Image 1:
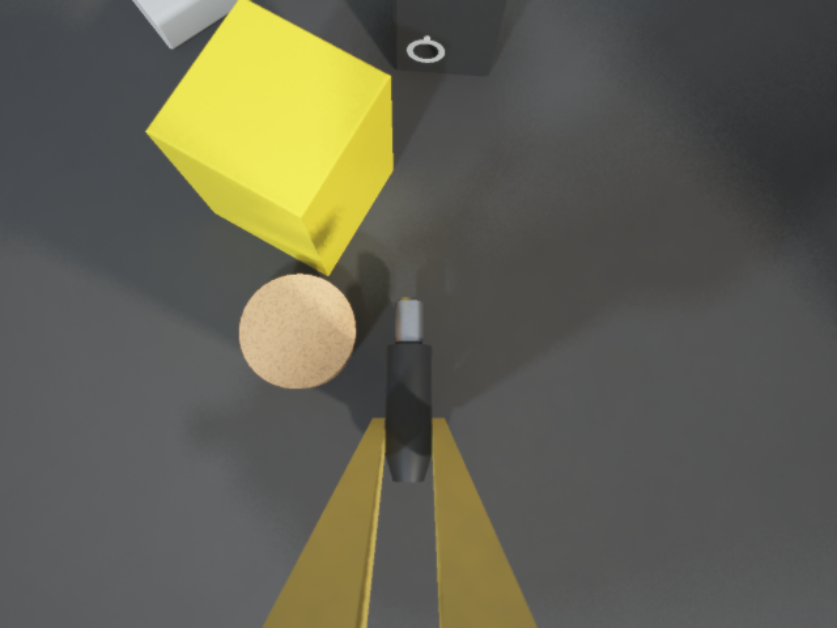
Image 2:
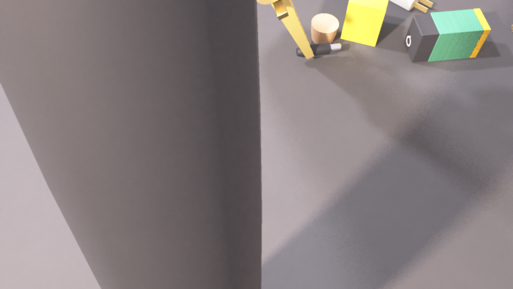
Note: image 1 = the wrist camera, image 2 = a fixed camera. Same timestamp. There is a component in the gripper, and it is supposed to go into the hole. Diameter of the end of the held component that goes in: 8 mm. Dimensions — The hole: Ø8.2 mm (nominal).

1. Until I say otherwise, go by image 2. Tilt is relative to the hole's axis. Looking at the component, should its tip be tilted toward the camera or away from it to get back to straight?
toward
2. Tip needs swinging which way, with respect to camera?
Toward the camera.
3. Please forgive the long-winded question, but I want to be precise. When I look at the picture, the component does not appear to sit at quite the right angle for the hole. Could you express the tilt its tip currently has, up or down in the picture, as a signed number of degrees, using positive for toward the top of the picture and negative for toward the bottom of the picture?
+2°
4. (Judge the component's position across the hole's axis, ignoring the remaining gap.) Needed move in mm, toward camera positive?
-1 mm
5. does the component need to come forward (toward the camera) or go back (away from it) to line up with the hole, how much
back, 1 mm
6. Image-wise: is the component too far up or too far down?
Too far up
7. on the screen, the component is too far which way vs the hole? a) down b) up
b
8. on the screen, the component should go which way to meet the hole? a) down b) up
a
